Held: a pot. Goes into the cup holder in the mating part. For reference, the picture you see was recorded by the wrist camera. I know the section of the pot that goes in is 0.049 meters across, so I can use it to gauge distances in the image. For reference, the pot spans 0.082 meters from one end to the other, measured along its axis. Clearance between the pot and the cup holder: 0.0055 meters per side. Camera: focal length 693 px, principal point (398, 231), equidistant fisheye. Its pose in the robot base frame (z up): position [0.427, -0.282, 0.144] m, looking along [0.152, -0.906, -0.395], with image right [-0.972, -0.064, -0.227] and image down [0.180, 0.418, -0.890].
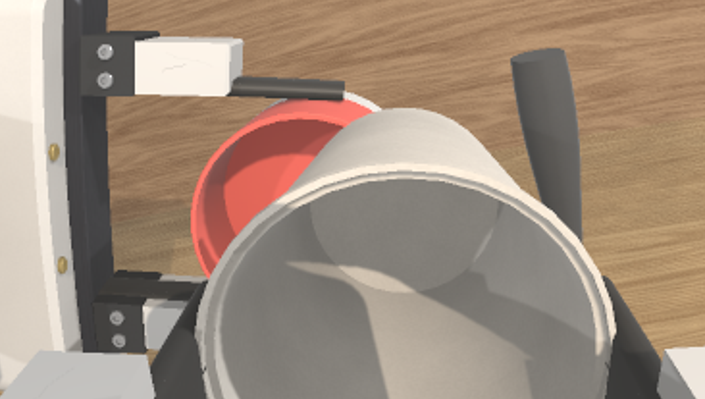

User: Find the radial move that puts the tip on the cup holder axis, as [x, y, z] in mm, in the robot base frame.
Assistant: [27.5, 2.5, -2.9]
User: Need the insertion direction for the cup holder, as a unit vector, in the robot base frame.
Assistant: [0.08, -0.99, -0.09]
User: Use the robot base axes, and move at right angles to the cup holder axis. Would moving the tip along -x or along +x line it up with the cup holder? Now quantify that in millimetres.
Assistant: 27 mm +x
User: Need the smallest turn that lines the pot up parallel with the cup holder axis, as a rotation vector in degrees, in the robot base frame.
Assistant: [0, 0, 0]
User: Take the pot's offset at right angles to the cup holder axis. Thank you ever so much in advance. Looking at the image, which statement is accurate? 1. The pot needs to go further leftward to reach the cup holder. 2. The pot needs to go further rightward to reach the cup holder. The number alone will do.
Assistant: 1
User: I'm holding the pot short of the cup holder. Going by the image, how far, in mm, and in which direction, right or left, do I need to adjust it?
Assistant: 24 mm, left
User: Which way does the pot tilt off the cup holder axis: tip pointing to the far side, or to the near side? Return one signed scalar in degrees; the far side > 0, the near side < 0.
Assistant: 0.0
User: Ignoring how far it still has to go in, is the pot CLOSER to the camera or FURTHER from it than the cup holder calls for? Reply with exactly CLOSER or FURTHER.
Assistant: CLOSER
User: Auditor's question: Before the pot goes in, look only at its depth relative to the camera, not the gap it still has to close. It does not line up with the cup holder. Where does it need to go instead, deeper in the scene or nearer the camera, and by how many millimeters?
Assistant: Deeper in the scene, 15 mm
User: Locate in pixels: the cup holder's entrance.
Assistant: (304, 231)
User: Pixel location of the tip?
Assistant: (403, 204)
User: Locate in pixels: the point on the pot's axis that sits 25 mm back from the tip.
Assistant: (404, 238)
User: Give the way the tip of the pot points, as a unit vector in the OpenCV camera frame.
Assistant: [0.00, -0.32, 0.95]
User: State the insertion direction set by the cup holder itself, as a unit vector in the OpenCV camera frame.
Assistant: [0.00, -0.32, 0.95]
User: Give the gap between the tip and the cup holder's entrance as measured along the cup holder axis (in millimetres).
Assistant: 6
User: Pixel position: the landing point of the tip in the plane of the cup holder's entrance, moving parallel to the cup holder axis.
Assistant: (403, 198)
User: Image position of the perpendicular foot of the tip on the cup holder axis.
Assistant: (301, 238)
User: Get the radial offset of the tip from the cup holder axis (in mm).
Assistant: 28
